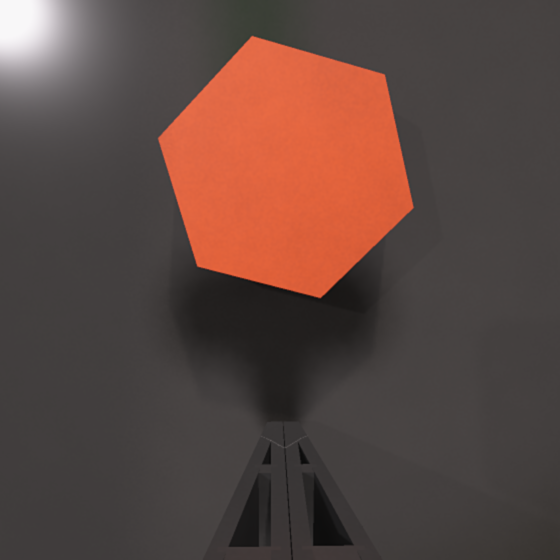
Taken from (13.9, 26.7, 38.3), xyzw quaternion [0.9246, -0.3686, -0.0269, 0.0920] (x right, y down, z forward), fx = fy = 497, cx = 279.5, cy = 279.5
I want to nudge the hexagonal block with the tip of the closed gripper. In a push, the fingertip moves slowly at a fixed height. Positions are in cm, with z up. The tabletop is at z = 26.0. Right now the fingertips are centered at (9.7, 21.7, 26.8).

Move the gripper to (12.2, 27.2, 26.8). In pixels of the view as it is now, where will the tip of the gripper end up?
(201, 219)

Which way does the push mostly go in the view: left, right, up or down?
up

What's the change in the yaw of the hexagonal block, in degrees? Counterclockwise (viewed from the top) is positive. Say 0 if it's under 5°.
-29
